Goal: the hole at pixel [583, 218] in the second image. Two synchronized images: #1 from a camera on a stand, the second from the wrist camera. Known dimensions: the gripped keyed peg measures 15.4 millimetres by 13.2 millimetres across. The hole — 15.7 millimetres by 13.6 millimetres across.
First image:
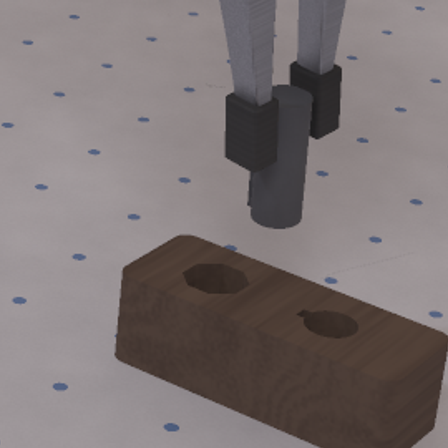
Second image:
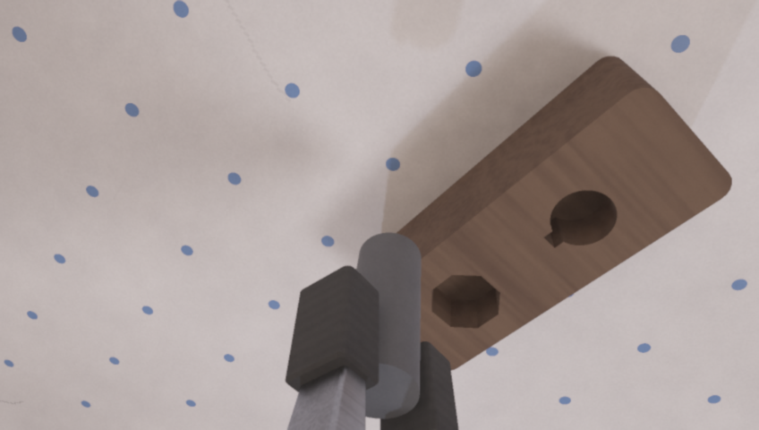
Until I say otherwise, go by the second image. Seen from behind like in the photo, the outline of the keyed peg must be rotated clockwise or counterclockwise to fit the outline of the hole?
counterclockwise
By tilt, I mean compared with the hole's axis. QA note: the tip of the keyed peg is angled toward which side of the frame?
Left
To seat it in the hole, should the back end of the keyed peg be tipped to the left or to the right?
left
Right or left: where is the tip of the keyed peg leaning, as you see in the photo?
left
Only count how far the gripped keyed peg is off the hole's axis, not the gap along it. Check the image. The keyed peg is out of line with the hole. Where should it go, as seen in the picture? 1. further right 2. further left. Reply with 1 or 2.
1
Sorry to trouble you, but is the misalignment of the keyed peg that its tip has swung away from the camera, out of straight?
No
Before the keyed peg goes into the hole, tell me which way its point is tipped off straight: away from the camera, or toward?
Toward
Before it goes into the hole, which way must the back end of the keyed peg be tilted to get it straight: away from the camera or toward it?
The back end must be tilted 3° toward the camera.
